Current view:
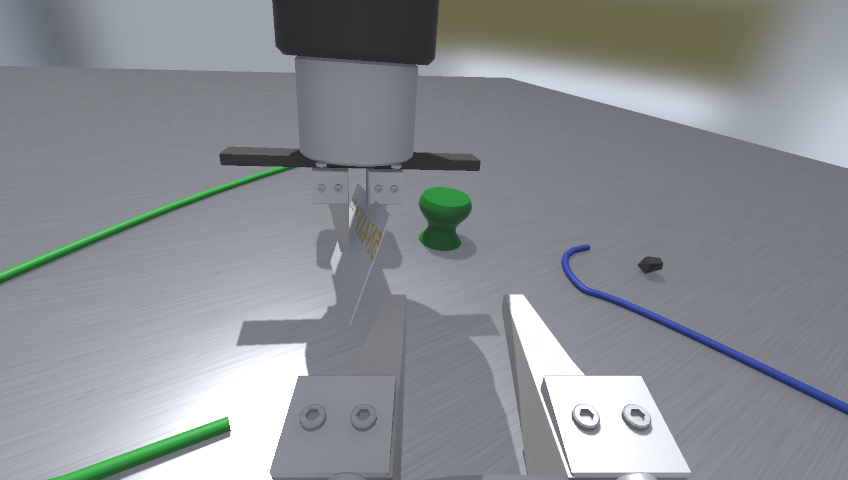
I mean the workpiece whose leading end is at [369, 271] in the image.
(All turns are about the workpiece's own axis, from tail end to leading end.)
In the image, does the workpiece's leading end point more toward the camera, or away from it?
toward
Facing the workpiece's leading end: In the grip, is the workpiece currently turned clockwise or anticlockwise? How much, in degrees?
clockwise, 19.3°
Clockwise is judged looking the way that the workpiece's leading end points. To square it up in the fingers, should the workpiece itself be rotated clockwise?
yes
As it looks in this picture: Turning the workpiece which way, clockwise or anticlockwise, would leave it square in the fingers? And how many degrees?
anticlockwise, 19.3°
